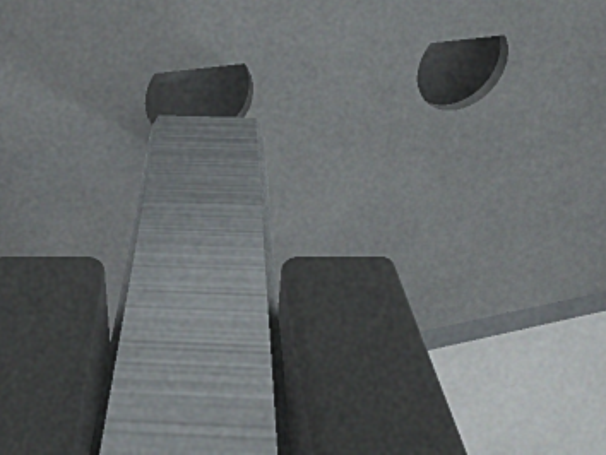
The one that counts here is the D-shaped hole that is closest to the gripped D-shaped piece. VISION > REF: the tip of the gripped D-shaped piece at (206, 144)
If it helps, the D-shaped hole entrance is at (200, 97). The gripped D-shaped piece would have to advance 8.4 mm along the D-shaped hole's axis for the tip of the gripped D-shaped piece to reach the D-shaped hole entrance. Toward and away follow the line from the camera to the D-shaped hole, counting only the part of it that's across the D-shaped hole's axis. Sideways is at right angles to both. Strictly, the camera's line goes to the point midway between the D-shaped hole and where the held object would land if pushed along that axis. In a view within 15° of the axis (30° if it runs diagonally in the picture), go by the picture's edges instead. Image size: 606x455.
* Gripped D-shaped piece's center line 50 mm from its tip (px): (191, 429)
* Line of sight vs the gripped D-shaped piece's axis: 35.2 deg
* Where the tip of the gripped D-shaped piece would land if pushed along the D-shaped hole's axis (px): (194, 120)
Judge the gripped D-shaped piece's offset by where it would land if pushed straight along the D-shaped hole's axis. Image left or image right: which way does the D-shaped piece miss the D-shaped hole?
Image left
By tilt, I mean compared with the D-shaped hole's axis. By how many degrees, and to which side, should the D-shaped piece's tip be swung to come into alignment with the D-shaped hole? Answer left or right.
16.4 degrees, left
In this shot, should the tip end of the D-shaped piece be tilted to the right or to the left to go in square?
It should be tilted to the left.
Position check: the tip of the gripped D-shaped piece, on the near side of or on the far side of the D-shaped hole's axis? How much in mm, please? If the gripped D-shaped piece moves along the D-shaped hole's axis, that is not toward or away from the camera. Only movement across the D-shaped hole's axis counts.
Far side, 4 mm
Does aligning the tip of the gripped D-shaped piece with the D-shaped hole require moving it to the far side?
No
